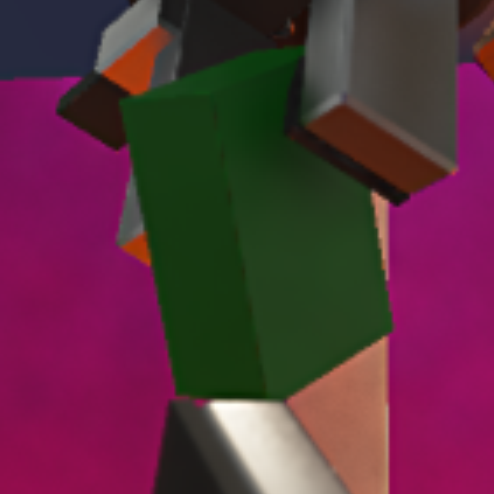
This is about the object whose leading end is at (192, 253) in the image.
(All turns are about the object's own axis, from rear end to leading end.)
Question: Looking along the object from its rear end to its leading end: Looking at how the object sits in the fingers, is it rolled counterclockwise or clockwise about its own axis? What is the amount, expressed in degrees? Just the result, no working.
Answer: 27 degrees counterclockwise
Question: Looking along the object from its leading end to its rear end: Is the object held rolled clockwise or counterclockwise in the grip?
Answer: clockwise
